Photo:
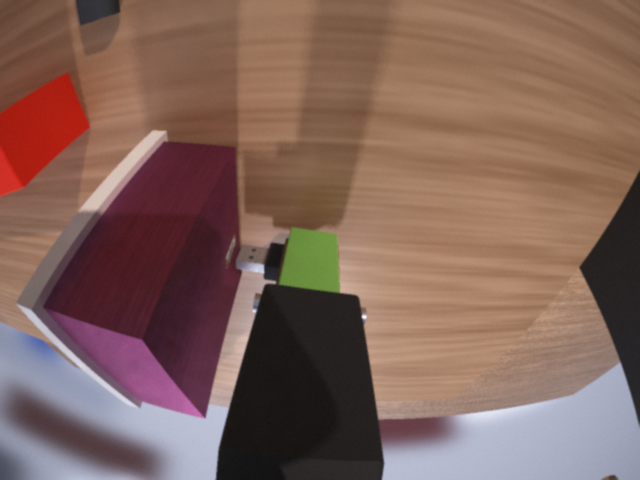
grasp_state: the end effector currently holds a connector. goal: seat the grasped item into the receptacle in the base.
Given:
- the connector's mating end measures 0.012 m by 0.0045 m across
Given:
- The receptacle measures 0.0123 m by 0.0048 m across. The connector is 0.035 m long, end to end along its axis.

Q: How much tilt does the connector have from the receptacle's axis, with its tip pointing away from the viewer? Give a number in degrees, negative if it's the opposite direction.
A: 0
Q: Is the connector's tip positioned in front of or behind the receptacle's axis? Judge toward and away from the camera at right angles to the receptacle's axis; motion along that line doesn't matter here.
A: behind
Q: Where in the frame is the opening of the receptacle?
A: (230, 250)
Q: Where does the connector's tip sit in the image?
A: (239, 256)
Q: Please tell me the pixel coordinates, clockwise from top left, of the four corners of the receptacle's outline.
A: (234, 235), (235, 243), (227, 265), (226, 257)
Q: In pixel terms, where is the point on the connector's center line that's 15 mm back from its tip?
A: (274, 261)
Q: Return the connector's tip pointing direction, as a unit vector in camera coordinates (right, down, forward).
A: [-0.99, -0.14, -0.05]
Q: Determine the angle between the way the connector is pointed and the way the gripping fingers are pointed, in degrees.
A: 90°
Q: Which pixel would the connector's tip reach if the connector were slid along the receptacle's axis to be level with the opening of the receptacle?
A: (233, 255)
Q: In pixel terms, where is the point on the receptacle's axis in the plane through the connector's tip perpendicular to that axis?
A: (236, 251)
